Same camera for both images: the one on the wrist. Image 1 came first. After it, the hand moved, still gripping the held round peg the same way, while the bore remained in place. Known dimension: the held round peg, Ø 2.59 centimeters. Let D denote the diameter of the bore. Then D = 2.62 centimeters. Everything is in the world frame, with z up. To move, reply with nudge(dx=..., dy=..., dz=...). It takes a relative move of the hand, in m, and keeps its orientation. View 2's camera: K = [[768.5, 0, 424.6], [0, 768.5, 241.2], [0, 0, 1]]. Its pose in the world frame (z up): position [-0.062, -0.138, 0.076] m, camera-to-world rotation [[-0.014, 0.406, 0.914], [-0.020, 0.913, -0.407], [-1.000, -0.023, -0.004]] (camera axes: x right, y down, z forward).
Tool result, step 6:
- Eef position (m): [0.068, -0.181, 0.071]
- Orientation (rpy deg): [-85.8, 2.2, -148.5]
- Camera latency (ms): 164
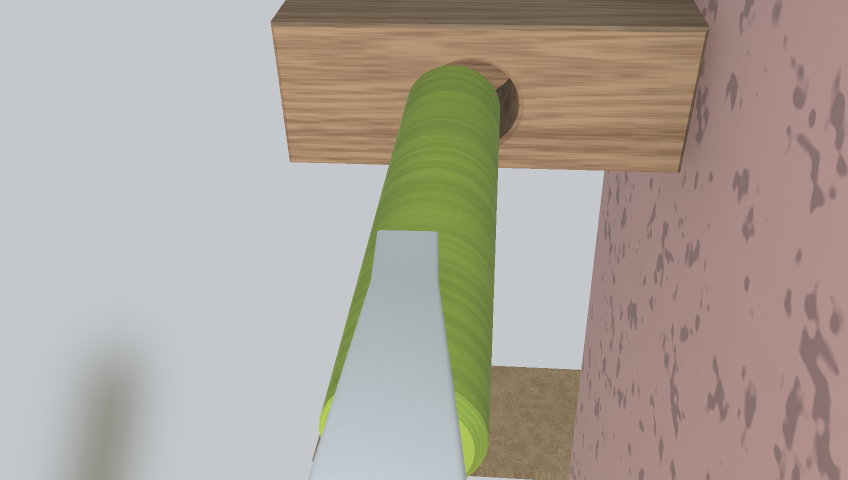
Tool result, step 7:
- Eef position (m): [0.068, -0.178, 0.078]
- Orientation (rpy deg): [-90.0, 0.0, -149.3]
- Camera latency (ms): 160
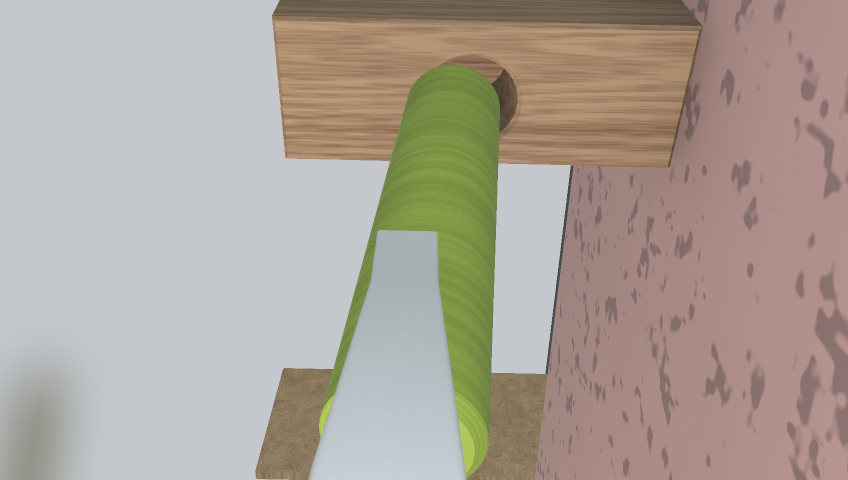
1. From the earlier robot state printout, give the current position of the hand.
[0.068, -0.178, 0.078]
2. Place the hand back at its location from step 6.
nudge(dx=0.000, dy=-0.003, dz=-0.007)
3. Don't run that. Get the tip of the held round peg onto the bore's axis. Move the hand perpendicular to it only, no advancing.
nudge(dx=0.000, dy=0.000, dz=-0.005)
